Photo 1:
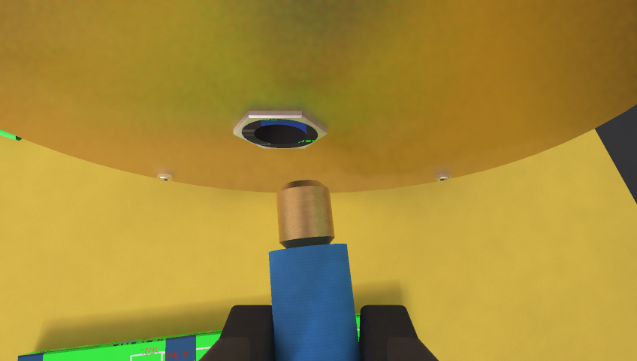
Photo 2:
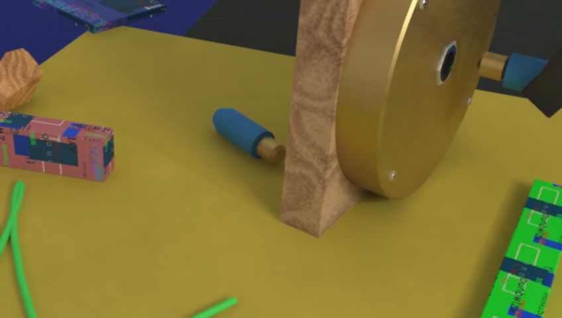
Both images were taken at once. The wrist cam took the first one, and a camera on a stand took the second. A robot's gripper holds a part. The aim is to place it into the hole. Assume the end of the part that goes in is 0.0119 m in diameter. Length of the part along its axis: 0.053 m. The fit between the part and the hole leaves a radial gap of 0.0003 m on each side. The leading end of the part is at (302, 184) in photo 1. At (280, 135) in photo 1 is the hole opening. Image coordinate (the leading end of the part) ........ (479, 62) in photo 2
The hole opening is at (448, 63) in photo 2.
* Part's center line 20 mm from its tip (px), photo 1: (310, 277)
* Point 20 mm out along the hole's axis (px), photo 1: (277, 217)
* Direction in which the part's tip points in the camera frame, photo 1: [-0.10, -0.96, 0.26]
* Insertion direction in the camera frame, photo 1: [0.00, -0.97, 0.26]
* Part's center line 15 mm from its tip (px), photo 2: (510, 70)
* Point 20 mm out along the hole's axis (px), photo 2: (488, 75)
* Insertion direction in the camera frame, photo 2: [-0.84, -0.33, 0.42]
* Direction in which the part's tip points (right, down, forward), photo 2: [-0.89, -0.29, 0.34]
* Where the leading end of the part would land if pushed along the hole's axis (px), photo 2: (453, 55)
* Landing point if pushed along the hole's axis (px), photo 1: (302, 130)
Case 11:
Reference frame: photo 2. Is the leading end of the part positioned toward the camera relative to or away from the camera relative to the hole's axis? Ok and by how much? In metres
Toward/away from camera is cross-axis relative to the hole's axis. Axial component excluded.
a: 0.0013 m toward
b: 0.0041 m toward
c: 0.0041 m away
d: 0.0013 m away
c
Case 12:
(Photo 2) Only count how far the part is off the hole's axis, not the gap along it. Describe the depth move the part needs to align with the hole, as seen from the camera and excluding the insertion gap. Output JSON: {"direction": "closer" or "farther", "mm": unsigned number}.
{"direction": "closer", "mm": 4.1}
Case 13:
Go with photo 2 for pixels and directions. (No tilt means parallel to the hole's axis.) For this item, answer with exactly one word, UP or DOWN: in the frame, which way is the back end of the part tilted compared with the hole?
UP
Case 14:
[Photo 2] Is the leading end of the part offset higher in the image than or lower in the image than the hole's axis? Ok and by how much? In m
Higher, 0.0045 m
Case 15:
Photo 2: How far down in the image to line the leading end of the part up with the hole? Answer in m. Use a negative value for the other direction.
0.0045
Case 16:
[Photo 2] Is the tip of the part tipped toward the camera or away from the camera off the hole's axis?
Toward
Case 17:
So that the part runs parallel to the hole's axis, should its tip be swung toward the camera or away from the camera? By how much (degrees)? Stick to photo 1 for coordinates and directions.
Toward, 1 degree
